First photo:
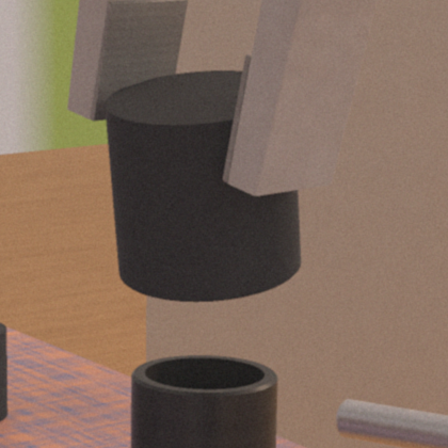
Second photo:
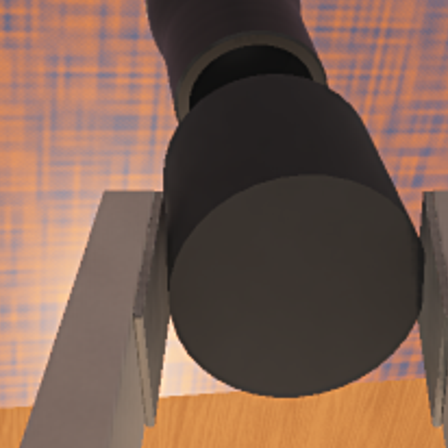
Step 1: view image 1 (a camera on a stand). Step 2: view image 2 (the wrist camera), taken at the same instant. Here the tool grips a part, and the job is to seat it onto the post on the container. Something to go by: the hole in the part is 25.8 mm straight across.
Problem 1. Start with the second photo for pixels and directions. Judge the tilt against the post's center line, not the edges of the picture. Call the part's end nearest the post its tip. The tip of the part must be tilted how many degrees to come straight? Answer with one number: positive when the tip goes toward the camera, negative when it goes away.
+10°
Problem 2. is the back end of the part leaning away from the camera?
no
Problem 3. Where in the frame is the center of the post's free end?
[252, 100]
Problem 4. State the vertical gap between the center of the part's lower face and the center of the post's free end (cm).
1.80
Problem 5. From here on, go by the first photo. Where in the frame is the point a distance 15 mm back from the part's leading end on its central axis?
[203, 180]
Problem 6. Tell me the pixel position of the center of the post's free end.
[204, 373]
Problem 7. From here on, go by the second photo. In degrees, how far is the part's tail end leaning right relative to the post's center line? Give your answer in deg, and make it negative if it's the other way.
-1
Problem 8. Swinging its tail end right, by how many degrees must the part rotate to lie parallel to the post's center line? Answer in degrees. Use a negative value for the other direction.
+1
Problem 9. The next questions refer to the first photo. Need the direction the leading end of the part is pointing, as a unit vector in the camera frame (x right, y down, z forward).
[0.11, 0.92, 0.38]
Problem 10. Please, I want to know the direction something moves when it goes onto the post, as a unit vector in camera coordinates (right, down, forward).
[0.02, 0.97, 0.24]
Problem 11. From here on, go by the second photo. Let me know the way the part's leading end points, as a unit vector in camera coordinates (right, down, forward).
[-0.14, -0.36, 0.92]
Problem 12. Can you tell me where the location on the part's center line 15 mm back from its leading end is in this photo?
[283, 227]
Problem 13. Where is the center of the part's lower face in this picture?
[269, 171]
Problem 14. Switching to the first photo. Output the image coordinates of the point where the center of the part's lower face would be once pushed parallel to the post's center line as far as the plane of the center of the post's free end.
[207, 374]
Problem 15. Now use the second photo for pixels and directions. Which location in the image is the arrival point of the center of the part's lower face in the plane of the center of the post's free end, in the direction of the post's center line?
[248, 100]
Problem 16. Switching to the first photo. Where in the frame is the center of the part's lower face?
[209, 267]
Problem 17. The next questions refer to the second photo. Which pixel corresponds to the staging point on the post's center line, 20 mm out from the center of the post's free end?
[277, 179]
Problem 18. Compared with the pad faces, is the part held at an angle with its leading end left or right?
Left
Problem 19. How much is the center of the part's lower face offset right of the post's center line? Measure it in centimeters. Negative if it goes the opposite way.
-0.07
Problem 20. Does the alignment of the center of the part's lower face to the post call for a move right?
Yes
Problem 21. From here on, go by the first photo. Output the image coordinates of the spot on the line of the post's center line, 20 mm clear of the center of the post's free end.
[206, 255]
